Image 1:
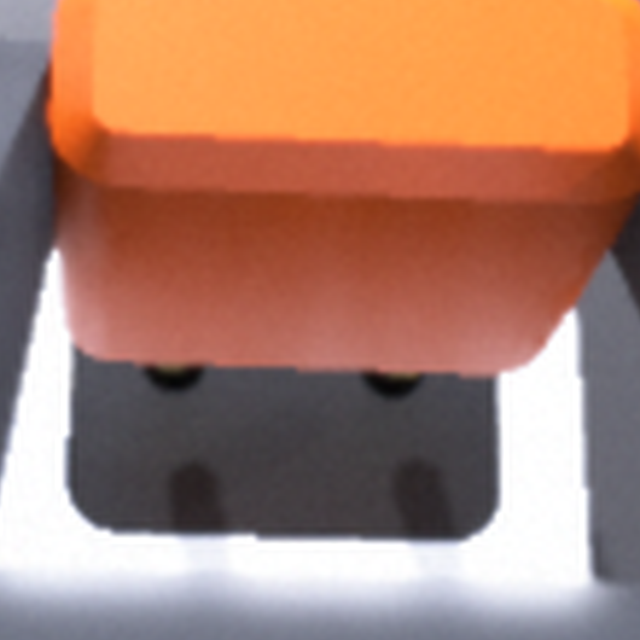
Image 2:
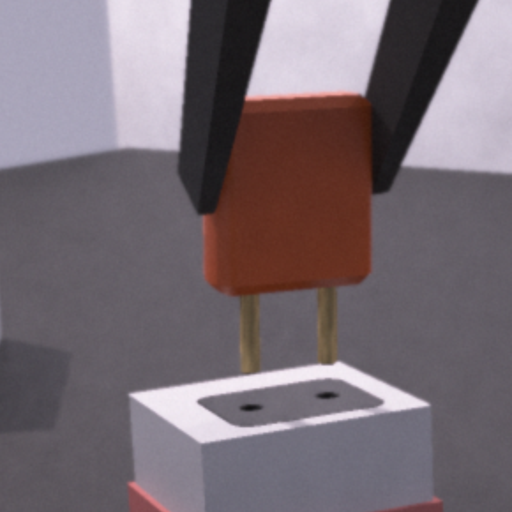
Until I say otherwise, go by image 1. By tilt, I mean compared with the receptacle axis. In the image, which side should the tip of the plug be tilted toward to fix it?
Right
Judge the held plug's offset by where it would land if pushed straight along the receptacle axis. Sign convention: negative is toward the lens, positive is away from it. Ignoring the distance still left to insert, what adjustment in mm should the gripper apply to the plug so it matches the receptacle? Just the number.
1.0
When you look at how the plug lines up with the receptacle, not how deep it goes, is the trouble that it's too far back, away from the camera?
No
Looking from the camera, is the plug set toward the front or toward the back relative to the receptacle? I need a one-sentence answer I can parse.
It is set toward the front.
